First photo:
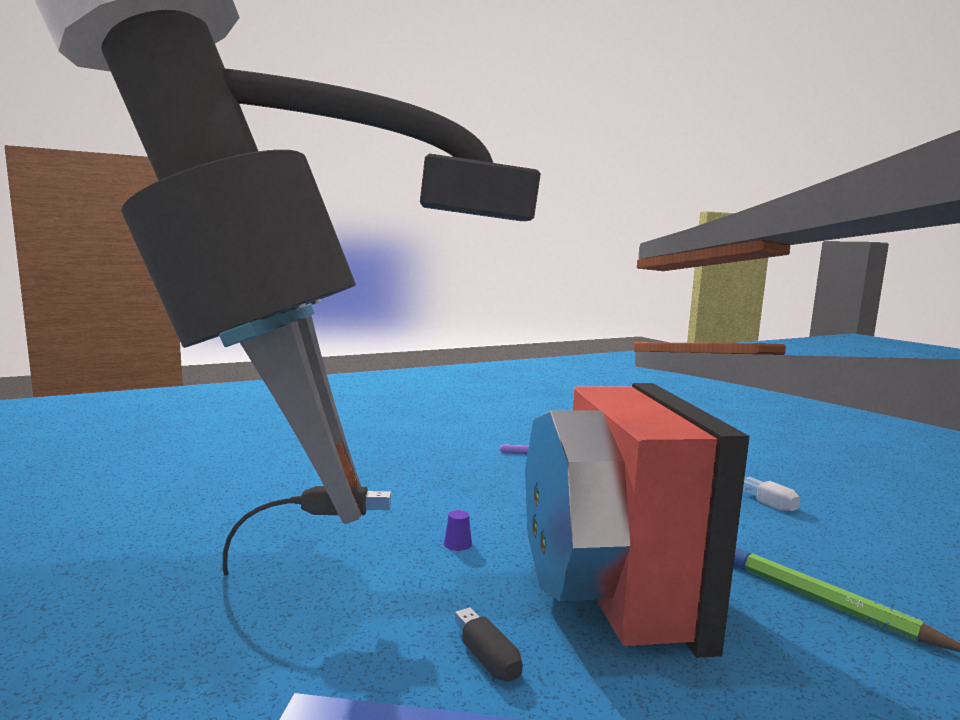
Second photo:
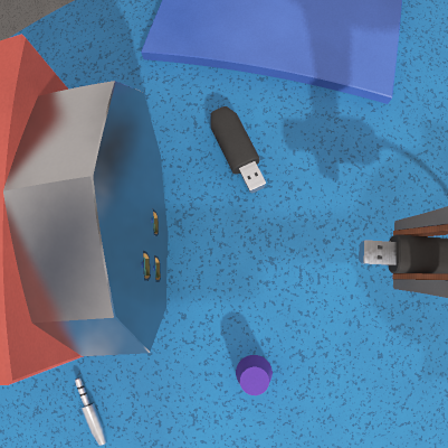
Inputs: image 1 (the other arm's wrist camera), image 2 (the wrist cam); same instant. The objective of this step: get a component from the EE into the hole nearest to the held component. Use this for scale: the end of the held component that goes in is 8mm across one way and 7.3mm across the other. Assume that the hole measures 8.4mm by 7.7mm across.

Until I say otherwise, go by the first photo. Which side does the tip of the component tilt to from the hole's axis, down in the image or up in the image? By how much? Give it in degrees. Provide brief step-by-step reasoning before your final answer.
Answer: Tip at (390, 501)
30 mm back along its center line: (329, 500)
If it were straight, that would be at (329, 502)
The difference has a component of 2.4 px up in the image
At about 2.05 px/mm, that's 2.4 / 2.05 = 1.2 mm
Its tail end leans asin(1.2 / 30) = 2° that way, so its tip points down in the image
Answer: Down, 2°

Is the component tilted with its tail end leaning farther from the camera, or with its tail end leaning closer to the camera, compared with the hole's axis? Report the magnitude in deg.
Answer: Farther, 5°

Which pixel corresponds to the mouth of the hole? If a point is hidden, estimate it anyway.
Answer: (536, 496)

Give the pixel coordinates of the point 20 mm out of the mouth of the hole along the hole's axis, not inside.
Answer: (498, 497)

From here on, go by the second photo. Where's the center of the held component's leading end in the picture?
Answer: (361, 252)

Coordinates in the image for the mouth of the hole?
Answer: (146, 266)

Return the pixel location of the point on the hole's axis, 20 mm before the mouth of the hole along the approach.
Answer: (203, 261)

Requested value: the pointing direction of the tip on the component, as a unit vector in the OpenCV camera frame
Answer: [-0.99, -0.02, -0.10]

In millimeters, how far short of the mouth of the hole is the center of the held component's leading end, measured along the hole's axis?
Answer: 75.0 mm

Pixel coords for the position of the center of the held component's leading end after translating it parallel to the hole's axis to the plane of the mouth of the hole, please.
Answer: (147, 266)

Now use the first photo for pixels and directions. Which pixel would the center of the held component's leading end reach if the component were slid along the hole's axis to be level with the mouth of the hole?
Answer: (536, 497)

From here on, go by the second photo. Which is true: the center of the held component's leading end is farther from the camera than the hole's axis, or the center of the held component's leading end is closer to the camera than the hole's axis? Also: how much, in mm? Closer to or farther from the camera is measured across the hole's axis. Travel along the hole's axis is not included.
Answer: Farther, 0.7 mm

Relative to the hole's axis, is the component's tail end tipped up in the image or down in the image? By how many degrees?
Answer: Down, 5°

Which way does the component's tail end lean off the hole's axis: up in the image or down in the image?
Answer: Down
